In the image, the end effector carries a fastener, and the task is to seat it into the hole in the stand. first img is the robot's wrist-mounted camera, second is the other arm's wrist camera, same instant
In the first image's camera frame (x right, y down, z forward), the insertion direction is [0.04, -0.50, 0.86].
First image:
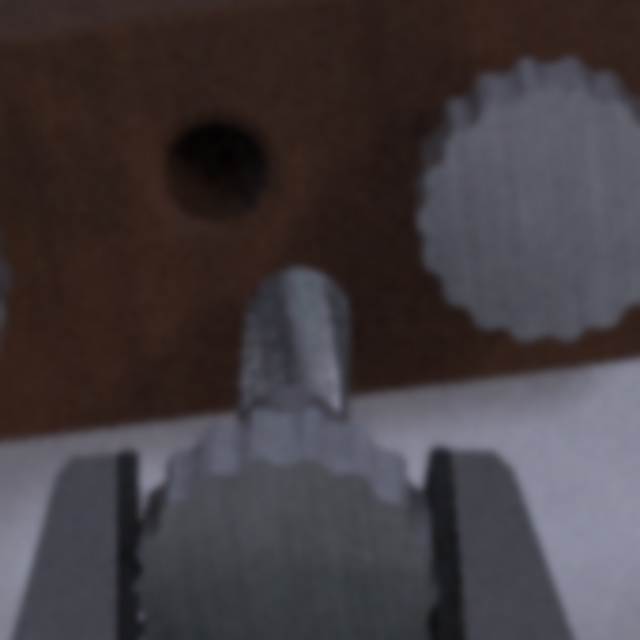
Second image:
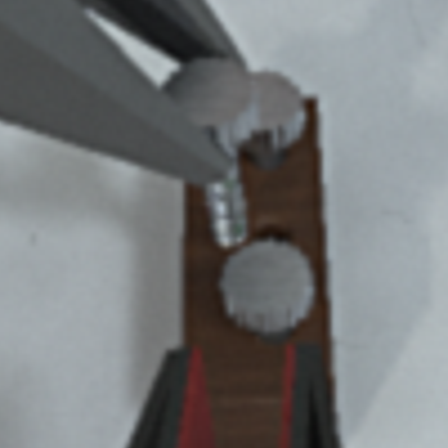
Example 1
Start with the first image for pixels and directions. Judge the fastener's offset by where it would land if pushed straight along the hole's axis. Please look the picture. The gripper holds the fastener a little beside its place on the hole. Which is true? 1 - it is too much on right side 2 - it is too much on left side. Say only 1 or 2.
1

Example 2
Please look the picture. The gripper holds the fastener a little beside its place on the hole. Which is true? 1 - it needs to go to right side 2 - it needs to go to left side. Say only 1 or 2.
2

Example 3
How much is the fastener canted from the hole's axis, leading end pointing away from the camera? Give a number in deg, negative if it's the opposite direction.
0.0

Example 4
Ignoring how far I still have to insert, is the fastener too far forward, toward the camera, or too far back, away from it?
It's too far back.
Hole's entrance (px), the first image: (215, 178)
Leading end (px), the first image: (297, 314)
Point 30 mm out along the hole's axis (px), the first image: (194, 382)
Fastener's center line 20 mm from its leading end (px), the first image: (290, 462)
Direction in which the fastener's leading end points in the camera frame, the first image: [0.05, -0.50, 0.86]
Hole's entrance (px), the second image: (269, 235)
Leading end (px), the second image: (229, 231)
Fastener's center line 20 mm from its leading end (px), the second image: (217, 154)
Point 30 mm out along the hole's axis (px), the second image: (256, 122)
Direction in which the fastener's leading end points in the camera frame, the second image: [-0.01, 0.55, 0.83]
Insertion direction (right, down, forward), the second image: [-0.01, 0.55, 0.84]
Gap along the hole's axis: 7 mm
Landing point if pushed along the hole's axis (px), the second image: (233, 255)
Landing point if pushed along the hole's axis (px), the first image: (298, 269)
